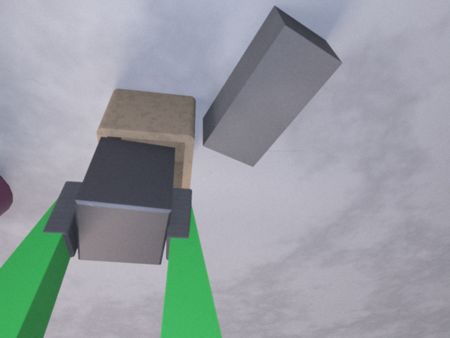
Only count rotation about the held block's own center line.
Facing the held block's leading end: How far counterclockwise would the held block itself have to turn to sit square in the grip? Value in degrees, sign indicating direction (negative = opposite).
-6.3
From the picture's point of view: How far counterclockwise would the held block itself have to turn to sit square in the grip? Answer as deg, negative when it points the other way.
6.3
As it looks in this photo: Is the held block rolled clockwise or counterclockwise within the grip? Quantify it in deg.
clockwise, 6.3 degrees
